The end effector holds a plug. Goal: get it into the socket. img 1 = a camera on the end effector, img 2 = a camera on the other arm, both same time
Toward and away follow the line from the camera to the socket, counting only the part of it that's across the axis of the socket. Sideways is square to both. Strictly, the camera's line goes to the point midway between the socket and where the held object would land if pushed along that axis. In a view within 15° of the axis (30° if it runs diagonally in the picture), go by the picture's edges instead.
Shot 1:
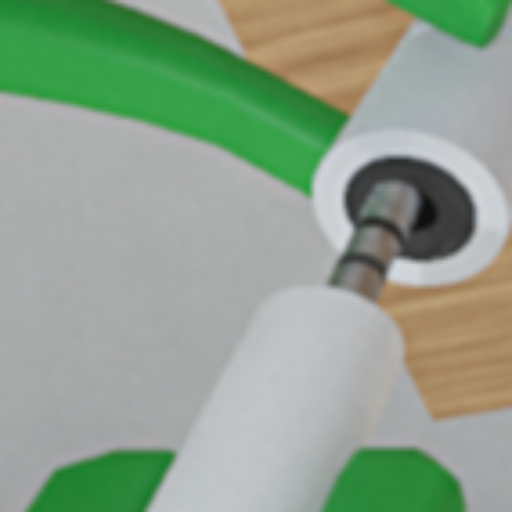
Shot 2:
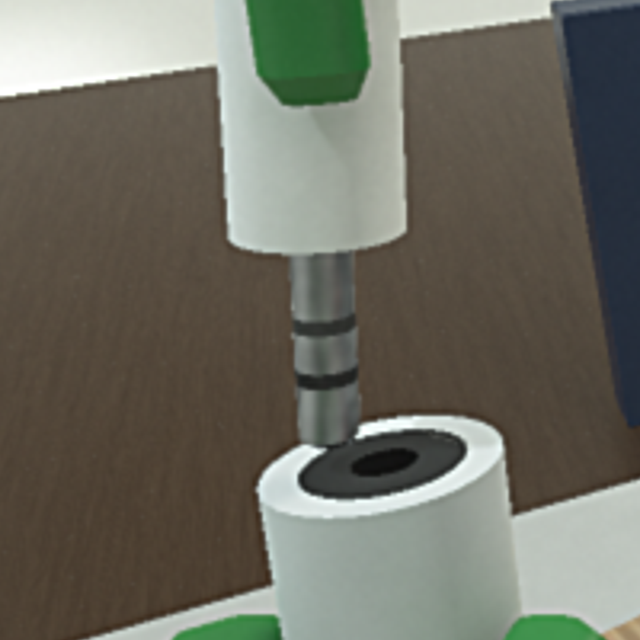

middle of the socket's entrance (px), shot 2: (384, 463)
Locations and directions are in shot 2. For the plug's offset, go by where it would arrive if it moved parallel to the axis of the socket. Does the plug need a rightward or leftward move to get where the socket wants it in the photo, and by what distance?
Rightward, 2.9 mm
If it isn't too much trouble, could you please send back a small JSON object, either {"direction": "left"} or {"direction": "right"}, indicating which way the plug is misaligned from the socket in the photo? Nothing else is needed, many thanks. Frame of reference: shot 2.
{"direction": "left"}
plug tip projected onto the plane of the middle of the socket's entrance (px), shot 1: (407, 178)
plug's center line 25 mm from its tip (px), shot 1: (261, 479)
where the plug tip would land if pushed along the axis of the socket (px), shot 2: (334, 470)
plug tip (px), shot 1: (398, 194)
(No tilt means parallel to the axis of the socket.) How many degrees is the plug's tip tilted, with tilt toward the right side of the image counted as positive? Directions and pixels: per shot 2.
-5°
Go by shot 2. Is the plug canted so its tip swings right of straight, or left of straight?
Left
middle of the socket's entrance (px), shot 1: (410, 209)
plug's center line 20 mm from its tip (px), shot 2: (315, 137)
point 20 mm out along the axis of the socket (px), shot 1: (304, 405)
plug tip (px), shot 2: (330, 441)
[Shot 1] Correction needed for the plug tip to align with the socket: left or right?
right
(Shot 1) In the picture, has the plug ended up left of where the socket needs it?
Yes
